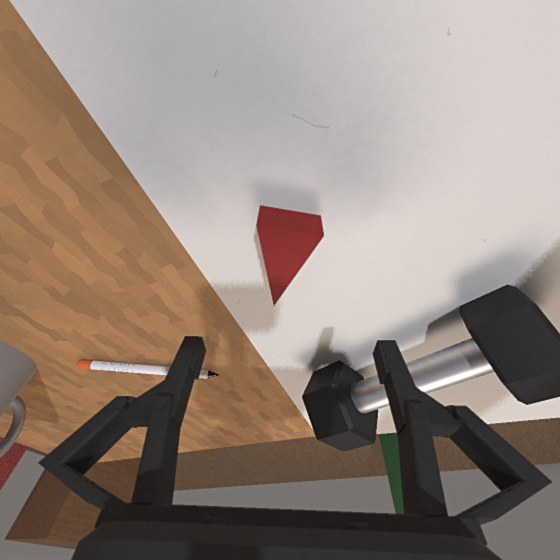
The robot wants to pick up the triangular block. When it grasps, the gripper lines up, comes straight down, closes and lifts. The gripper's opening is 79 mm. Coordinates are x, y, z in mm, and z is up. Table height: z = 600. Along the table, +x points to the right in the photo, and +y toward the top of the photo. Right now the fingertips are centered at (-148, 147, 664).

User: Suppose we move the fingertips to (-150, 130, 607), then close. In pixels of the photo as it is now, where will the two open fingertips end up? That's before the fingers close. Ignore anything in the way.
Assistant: (227, 287) and (347, 289)

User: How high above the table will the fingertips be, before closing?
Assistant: 7 mm

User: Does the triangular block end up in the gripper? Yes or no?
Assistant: Yes
